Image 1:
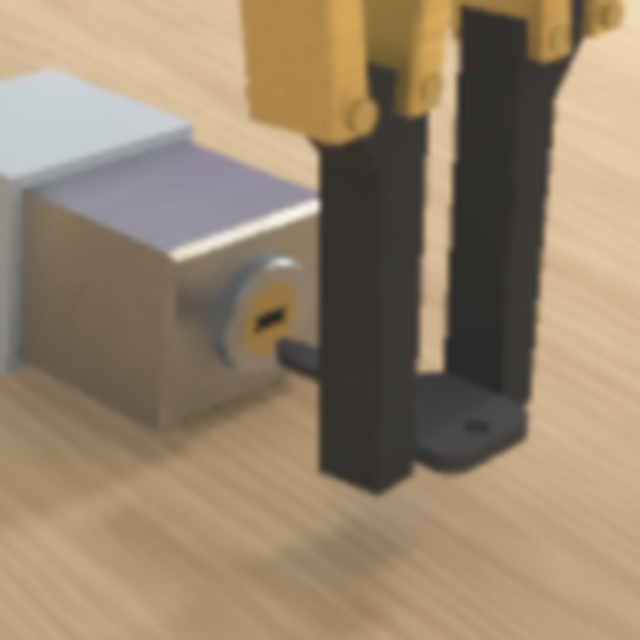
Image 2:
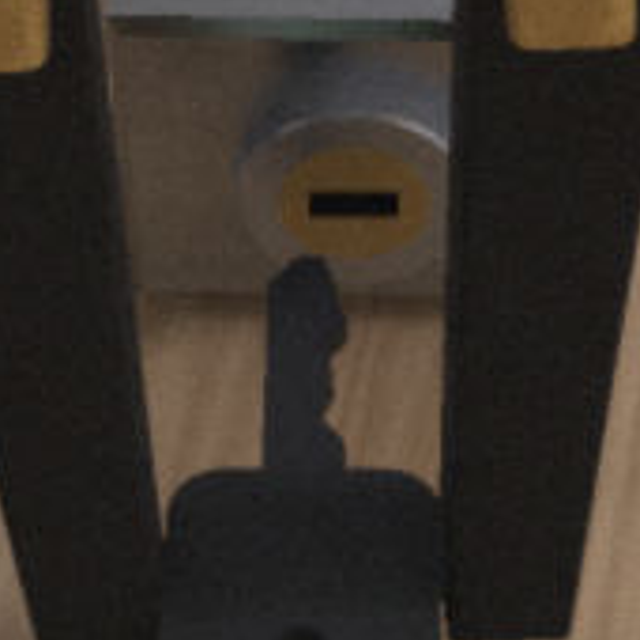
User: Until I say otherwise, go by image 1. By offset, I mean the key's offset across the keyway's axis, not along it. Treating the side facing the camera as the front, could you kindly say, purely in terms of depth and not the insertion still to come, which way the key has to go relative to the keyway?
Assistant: Toward the back
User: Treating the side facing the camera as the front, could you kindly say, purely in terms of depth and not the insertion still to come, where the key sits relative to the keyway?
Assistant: In front of it
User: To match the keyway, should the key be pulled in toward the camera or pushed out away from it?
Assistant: Pushed out
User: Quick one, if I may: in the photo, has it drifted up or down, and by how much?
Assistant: Down, 3.3 mm
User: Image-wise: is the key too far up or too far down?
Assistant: Too far down
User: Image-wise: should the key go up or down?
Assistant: Up
